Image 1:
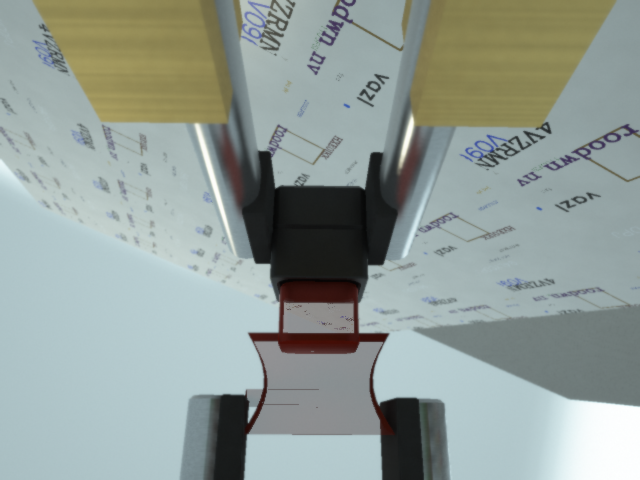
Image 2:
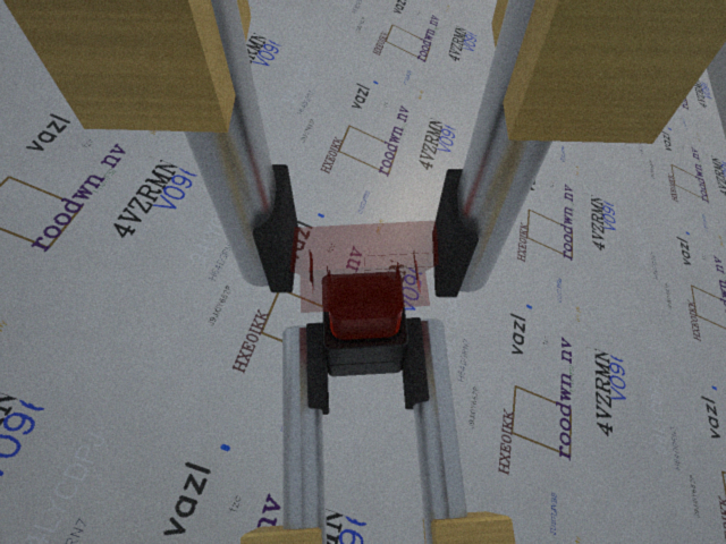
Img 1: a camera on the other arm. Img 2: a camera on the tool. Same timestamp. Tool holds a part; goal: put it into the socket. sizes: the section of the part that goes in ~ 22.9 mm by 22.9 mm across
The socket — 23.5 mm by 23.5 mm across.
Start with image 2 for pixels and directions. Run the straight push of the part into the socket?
Yes. It's lined up and straight, so guide it straight in.

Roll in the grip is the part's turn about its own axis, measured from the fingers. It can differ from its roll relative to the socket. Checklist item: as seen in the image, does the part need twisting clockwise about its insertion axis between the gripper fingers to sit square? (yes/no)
Yes

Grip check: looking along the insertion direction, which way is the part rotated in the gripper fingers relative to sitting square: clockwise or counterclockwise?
Counterclockwise
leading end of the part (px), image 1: (318, 292)
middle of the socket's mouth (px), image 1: (318, 291)
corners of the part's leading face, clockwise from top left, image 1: (281, 281), (356, 281), (351, 301), (285, 301)
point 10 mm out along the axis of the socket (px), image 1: (318, 323)
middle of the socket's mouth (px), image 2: (363, 308)
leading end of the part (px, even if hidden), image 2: (363, 308)
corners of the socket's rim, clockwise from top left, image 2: (328, 279), (395, 276), (401, 338), (330, 342)
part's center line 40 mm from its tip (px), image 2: (364, 245)
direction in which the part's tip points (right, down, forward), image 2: [0.00, 0.48, 0.87]
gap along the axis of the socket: 0.2 mm
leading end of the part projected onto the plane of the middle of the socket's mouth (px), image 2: (363, 308)
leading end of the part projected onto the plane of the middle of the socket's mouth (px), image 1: (318, 291)
